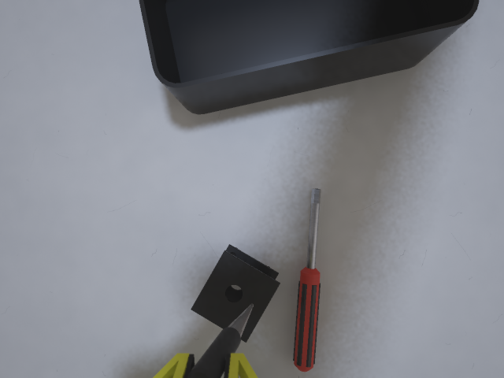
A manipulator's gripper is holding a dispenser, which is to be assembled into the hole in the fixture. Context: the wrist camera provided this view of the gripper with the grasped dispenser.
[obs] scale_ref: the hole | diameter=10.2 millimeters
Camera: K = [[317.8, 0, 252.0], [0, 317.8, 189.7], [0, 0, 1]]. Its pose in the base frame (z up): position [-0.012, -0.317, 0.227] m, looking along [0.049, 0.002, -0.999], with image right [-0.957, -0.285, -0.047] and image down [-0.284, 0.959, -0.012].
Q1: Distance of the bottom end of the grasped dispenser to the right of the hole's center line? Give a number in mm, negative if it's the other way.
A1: 12
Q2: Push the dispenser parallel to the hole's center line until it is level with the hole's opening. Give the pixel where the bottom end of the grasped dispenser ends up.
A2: (252, 300)
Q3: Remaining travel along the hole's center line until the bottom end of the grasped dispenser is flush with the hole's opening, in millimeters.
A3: 7 mm
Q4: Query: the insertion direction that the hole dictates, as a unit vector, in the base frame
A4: [0.00, 0.00, -1.00]
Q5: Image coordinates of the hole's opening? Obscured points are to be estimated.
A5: (233, 293)
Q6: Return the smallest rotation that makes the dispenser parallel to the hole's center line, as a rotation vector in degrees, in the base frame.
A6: [2, -10, 0]
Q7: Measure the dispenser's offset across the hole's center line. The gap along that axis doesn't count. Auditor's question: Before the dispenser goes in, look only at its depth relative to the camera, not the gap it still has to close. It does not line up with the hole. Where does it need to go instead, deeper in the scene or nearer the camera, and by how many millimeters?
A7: Nearer the camera, 1 mm
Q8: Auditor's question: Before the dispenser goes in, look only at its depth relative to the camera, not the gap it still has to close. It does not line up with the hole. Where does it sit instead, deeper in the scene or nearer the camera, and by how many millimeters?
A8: Deeper in the scene, 1 mm
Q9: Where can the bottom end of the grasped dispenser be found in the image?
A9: (252, 305)
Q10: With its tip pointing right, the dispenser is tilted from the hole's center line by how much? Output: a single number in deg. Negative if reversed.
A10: 9.7
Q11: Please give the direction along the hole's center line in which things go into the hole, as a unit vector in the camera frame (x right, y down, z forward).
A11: [0.05, 0.01, 1.00]
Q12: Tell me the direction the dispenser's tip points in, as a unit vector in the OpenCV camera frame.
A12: [0.22, 0.03, 0.98]
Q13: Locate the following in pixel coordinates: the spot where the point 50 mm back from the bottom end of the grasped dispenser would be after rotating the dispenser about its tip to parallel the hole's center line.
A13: (246, 348)
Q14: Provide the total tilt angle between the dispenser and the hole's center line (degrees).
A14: 9.8°
